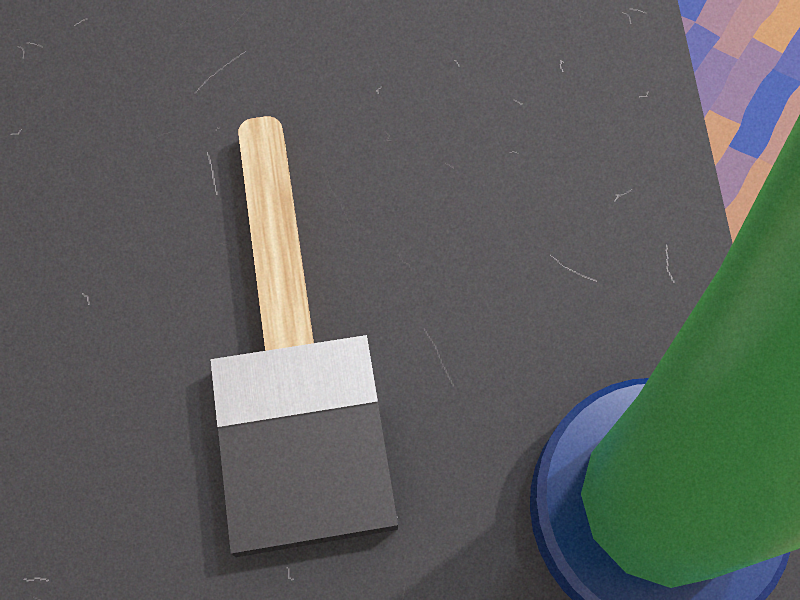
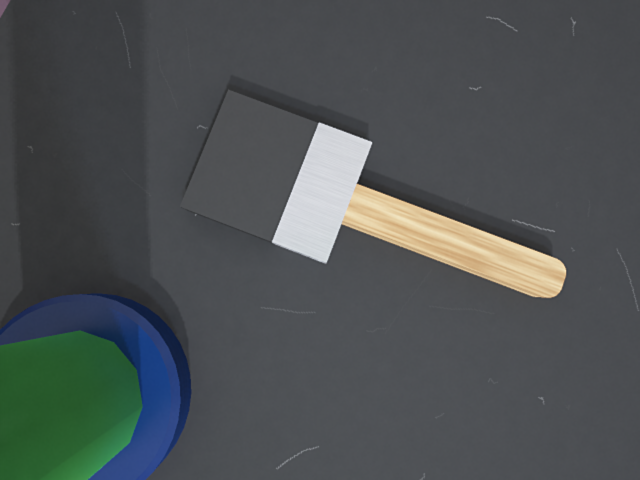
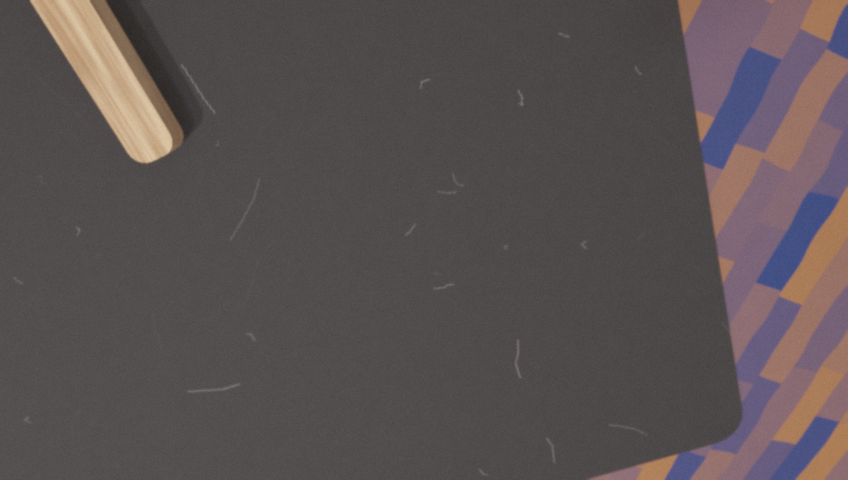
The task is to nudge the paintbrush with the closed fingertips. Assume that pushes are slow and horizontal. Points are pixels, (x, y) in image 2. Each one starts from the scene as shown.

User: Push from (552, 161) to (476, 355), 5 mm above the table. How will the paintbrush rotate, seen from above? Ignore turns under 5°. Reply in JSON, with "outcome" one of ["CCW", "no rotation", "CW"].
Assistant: {"outcome": "CW"}

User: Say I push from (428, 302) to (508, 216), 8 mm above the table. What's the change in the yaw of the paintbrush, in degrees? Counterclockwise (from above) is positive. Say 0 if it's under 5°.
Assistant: 18

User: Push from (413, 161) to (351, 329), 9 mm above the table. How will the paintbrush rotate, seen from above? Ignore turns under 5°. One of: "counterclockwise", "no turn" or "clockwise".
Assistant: clockwise

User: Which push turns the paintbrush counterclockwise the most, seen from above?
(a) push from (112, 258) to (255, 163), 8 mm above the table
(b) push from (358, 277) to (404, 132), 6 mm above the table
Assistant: (b)

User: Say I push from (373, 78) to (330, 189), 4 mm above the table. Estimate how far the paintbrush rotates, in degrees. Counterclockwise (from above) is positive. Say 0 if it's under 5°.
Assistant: 11

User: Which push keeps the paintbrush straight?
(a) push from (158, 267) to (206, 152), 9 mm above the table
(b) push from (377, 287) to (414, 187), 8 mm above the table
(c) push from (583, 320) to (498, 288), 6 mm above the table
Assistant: (c)

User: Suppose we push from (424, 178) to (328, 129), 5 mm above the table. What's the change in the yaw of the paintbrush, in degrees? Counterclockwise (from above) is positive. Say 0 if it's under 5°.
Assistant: 14
